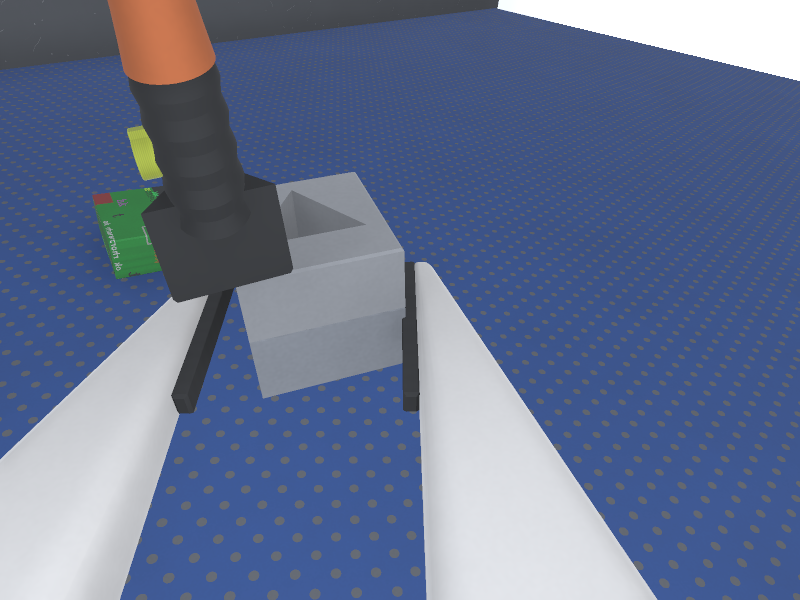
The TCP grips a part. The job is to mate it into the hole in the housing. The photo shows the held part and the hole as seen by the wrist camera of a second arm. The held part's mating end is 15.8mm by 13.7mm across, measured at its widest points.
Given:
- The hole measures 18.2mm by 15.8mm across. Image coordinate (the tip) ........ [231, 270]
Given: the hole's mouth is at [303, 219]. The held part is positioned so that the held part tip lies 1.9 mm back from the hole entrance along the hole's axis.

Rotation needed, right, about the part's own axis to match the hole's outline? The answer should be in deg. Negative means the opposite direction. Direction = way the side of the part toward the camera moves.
-3
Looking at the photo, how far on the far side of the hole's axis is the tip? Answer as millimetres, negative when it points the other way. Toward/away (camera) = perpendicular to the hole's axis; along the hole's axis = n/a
-14.2
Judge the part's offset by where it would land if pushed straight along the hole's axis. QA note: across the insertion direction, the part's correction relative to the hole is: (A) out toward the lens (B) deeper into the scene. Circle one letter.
B
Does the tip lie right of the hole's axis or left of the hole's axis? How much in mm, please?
Left, 11.8 mm
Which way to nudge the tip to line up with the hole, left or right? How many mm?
Right, 11.8 mm
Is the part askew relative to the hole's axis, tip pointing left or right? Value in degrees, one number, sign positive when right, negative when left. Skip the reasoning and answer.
2
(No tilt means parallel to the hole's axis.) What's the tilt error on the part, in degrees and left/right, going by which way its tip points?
2° right
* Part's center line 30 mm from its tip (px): [164, 41]
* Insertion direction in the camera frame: [0.02, 0.78, 0.62]
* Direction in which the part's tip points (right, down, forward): [0.07, 0.79, 0.61]
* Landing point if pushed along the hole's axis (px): [233, 281]
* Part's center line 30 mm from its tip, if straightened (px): [175, 42]
